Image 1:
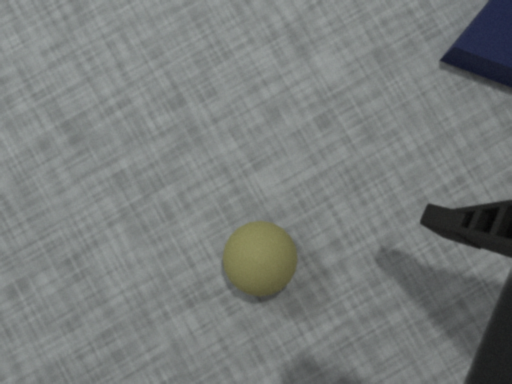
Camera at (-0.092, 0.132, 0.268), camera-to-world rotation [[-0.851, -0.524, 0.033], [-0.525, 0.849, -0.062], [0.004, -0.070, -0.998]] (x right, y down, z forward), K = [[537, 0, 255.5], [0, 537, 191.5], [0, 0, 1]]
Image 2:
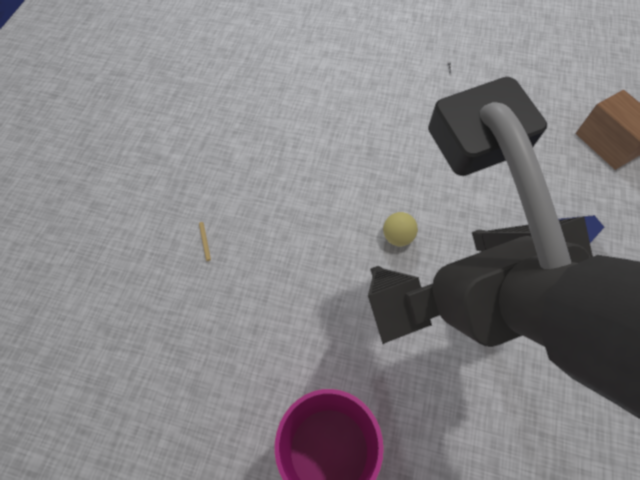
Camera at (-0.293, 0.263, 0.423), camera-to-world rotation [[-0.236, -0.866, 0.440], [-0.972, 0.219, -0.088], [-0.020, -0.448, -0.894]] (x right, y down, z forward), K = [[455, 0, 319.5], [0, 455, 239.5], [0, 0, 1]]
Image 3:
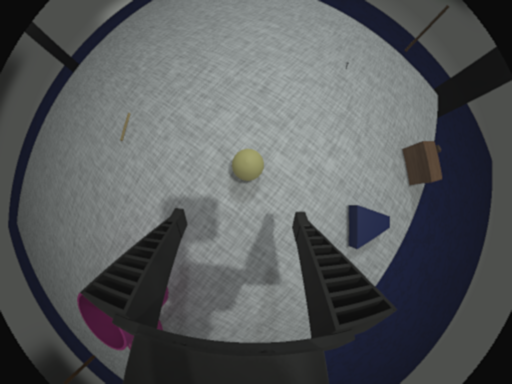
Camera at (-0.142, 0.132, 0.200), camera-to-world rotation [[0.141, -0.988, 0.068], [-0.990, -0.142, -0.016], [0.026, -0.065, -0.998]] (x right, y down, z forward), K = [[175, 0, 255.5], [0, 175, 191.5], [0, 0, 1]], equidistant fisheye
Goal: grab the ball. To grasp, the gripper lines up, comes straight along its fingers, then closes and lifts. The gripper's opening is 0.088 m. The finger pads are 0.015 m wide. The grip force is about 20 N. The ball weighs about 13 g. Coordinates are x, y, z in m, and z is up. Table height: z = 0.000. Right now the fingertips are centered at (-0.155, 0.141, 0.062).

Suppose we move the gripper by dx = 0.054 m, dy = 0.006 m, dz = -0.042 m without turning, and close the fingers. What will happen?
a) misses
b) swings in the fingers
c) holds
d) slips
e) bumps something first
c

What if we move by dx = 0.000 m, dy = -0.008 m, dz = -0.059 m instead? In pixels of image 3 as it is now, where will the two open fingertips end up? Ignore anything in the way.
(211, 214) and (288, 216)

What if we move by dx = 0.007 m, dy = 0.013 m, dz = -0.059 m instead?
(194, 205) and (270, 207)

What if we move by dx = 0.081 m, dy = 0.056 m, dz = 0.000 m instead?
(151, 122) and (239, 116)

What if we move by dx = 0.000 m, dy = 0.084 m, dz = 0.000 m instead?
(114, 200) and (191, 204)

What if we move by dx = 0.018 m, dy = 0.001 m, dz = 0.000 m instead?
(187, 195) and (294, 197)

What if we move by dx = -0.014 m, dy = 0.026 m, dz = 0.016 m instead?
(148, 229) and (260, 236)

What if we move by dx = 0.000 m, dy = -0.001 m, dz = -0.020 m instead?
(194, 215) and (289, 218)
